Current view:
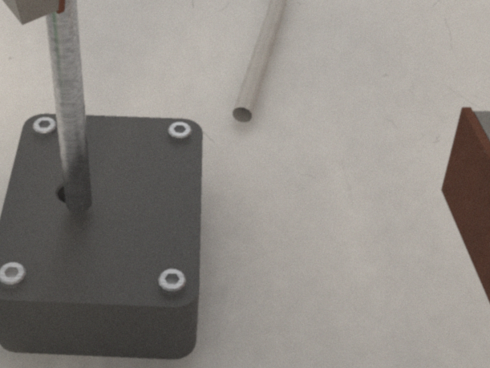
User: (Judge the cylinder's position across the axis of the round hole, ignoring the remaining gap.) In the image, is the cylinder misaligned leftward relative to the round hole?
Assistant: No
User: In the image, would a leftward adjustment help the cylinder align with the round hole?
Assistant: Yes
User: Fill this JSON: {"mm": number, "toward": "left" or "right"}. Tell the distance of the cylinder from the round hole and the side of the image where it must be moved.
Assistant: {"mm": 1.5, "toward": "left"}
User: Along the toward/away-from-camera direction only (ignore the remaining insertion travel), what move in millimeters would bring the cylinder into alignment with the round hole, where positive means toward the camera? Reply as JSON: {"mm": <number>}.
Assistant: {"mm": -5.4}
